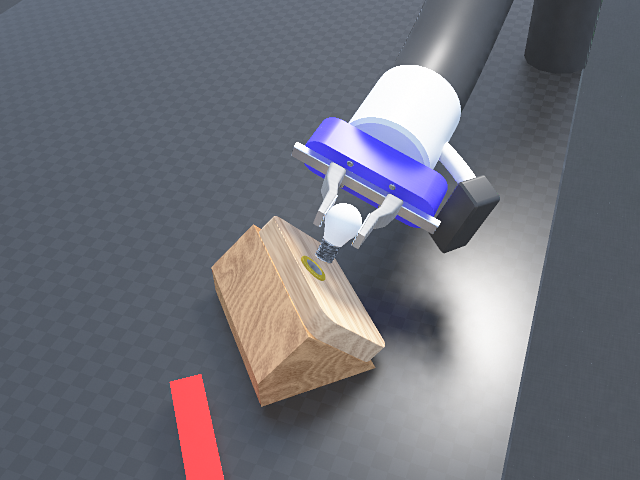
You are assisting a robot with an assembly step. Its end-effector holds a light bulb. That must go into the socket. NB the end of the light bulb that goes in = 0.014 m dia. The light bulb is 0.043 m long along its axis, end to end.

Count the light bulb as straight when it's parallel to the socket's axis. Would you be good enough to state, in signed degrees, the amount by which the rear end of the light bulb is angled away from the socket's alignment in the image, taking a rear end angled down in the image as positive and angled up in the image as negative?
-17°
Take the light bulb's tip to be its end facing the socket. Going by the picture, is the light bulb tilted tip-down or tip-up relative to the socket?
tip-down
